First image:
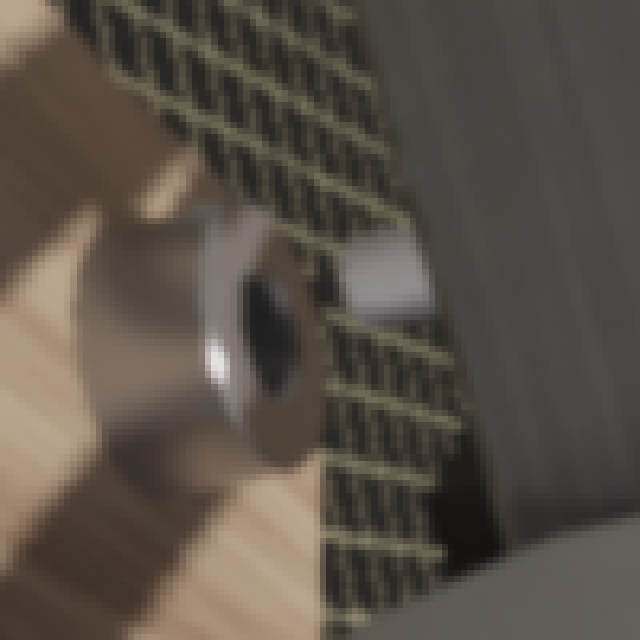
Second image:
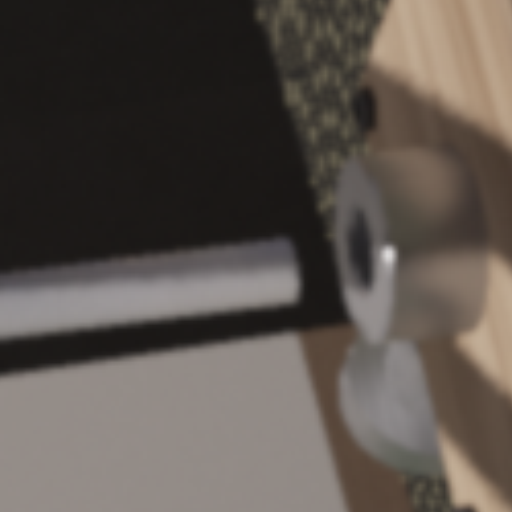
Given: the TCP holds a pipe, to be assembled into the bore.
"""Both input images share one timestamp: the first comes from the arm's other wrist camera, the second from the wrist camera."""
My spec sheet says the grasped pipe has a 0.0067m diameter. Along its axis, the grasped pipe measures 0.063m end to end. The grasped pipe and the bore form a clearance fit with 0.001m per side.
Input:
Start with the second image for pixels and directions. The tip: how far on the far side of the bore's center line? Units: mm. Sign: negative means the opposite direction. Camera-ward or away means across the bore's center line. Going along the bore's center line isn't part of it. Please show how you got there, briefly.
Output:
The second image: tip at (290, 270), bore at (360, 251)
The first image: tip at (361, 283), bore at (270, 334)
Let g be the gap along the axis, d the offset away from the second image's camera, and s the offset downward in the second image
s ≈ 1.1 mm
In the second image it looks 7.2 mm out along the axis: 0.97 g + 0.25 d = 7.2
In the first image it looks -2.2 mm across the axis (down is positive): -0.6 d - 0.8 s = -2.2
Solving: g = 6.9 mm, d = 2.2 mm
Answer: 2.2
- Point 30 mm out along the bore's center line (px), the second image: (72, 287)
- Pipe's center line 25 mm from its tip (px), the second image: (54, 299)
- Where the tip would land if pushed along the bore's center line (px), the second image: (356, 262)
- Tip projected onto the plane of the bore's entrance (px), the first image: (269, 303)
